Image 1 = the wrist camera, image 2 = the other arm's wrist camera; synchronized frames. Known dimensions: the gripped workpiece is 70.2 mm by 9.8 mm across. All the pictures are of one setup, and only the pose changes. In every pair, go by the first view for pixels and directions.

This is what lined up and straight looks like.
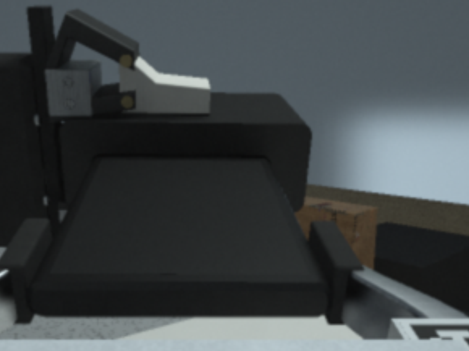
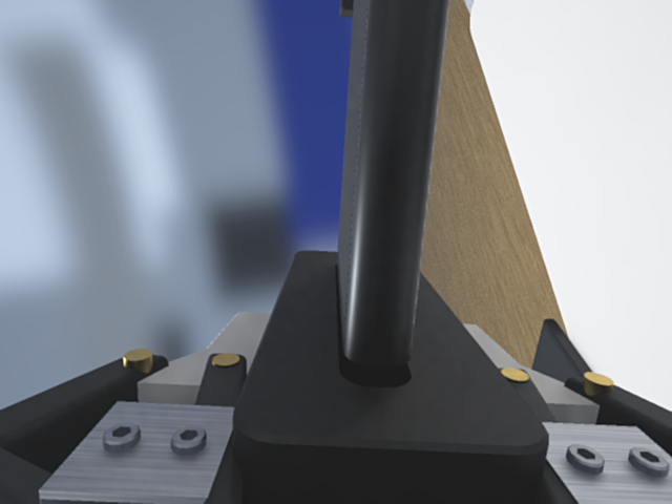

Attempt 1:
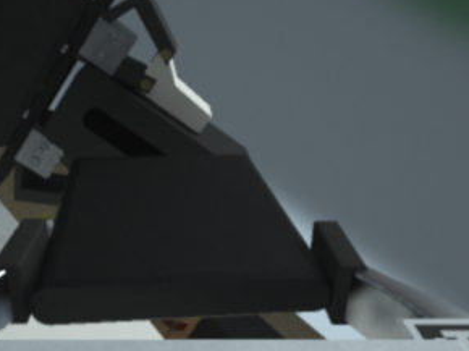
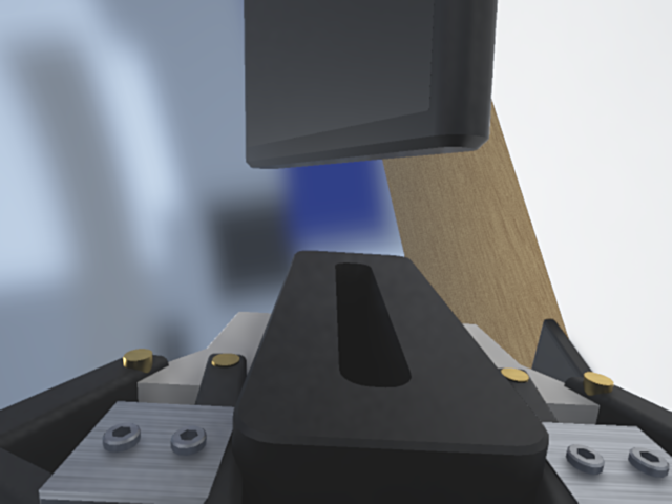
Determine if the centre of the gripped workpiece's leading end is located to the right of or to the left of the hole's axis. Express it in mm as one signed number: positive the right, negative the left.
3.9
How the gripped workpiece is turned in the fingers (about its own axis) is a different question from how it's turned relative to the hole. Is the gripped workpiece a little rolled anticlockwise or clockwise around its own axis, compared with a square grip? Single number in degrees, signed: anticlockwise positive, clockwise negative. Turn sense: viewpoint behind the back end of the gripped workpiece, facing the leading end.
0
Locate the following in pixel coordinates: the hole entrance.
(153, 159)

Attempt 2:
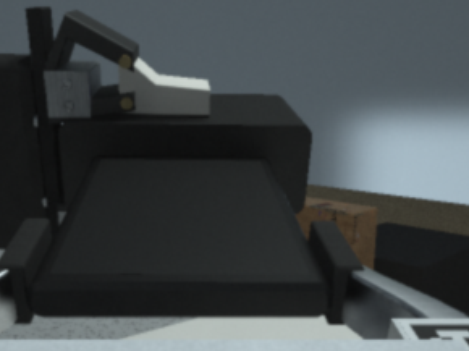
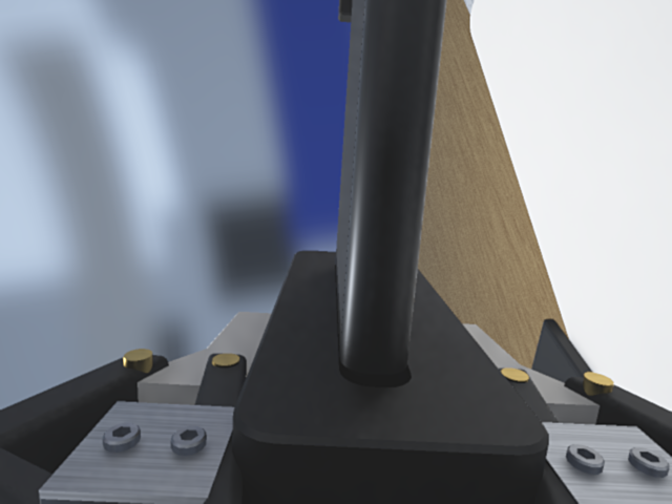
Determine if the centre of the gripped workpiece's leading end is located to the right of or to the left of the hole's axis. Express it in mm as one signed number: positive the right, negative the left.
0.0
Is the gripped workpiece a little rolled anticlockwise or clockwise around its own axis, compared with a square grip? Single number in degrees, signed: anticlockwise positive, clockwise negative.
0
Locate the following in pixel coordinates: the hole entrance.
(180, 169)
